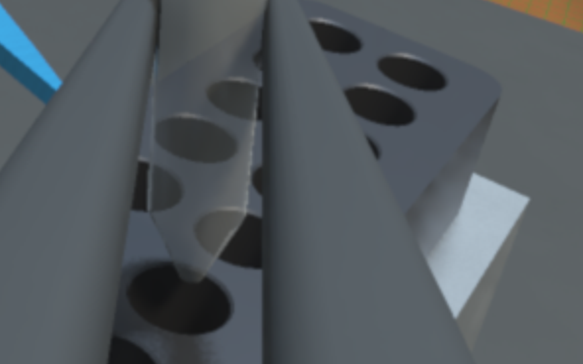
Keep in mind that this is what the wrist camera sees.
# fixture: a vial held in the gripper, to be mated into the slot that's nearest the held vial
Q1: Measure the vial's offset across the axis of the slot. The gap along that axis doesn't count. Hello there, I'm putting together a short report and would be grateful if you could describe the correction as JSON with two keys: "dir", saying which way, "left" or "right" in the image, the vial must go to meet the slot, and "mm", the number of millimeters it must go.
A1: {"dir": "left", "mm": 0.8}

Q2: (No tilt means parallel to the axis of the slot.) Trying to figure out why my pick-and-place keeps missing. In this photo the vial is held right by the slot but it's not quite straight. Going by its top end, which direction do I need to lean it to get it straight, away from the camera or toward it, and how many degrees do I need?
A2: Away from the camera, 5°

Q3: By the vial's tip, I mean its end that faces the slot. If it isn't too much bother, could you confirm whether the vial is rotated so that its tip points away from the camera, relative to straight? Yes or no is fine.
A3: Yes

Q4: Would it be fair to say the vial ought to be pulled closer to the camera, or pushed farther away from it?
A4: pulled

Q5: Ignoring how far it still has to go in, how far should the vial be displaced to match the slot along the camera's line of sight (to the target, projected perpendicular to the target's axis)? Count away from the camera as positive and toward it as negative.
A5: -4.1 mm

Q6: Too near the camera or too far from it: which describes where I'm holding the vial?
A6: Too far from it.

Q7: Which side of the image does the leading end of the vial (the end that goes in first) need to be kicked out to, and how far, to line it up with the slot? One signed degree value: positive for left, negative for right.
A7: 8°
